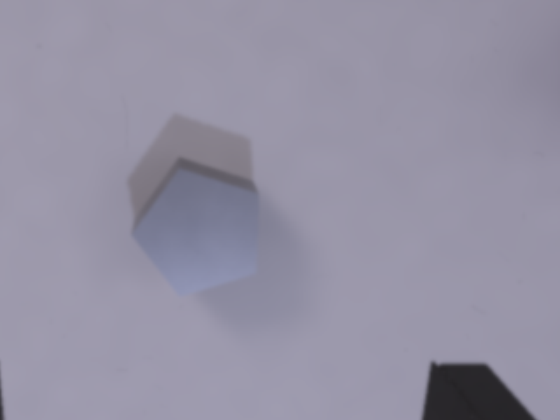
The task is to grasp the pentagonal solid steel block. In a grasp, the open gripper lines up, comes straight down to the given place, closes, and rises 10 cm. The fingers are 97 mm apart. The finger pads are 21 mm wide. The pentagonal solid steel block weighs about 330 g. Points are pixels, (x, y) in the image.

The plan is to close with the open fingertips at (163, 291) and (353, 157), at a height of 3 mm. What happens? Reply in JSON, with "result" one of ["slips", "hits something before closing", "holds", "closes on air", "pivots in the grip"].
{"result": "holds"}
